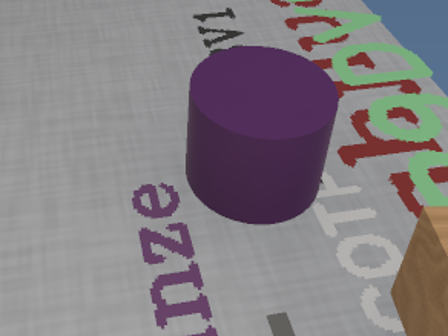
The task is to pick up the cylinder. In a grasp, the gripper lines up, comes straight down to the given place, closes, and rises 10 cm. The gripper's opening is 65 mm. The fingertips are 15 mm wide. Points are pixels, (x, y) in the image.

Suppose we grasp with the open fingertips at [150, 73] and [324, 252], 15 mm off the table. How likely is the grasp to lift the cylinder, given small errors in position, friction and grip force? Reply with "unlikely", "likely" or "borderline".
likely
